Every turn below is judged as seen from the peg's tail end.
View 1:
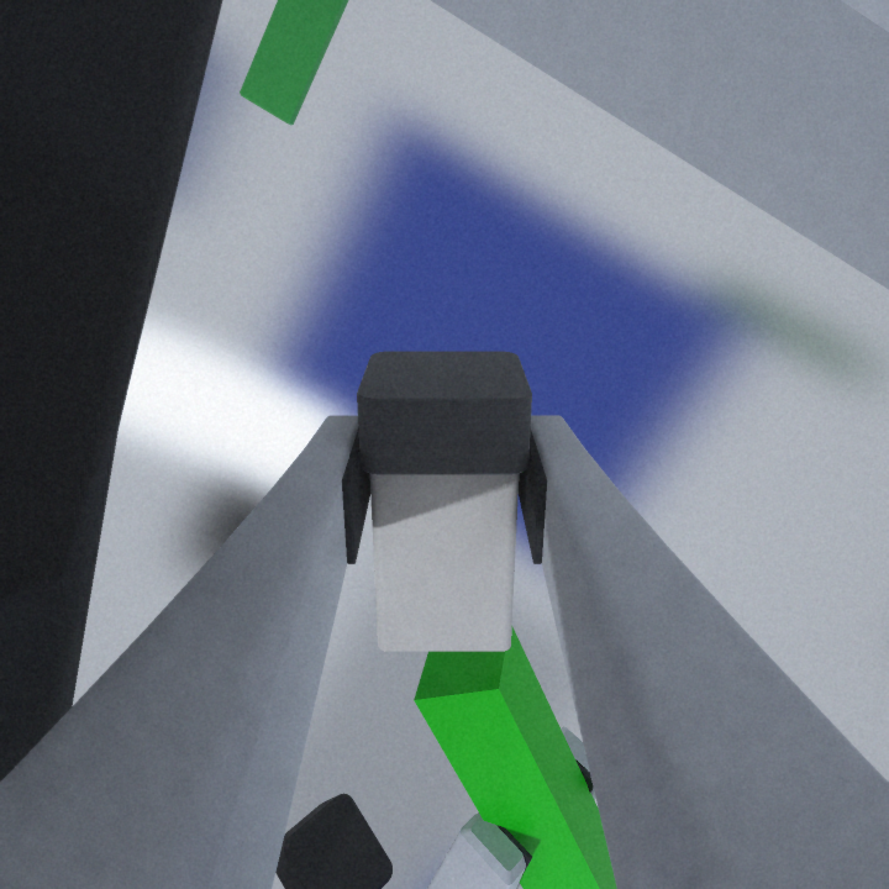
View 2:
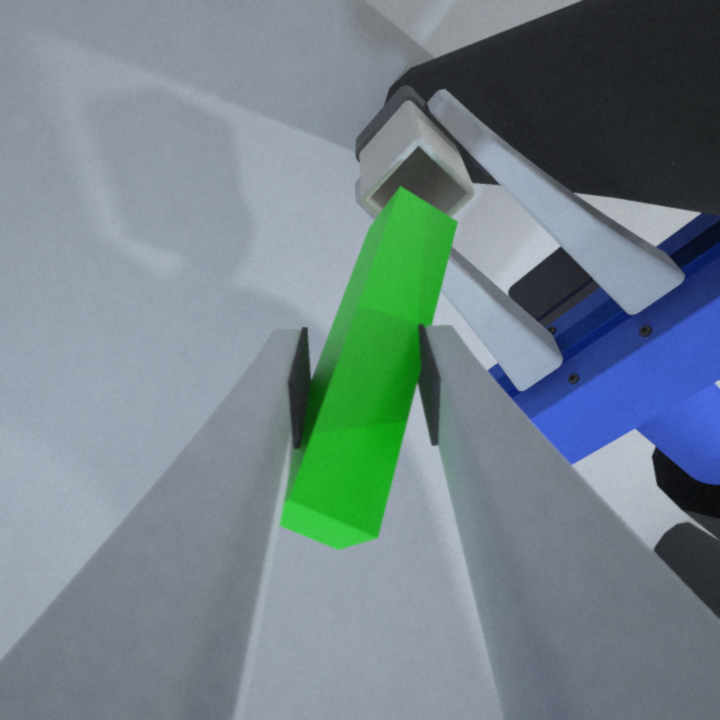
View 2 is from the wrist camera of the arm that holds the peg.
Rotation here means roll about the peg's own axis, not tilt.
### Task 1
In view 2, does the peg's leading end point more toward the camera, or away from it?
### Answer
Away

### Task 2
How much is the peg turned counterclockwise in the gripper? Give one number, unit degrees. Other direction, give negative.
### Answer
-28
